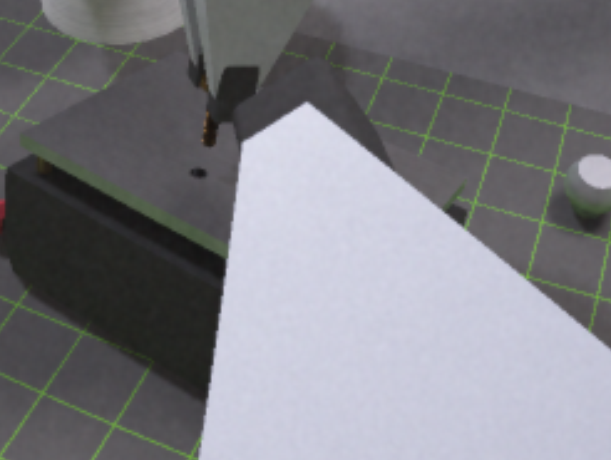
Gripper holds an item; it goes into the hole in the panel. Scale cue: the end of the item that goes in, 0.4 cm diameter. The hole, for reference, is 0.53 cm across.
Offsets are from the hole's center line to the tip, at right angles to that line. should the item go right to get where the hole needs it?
no
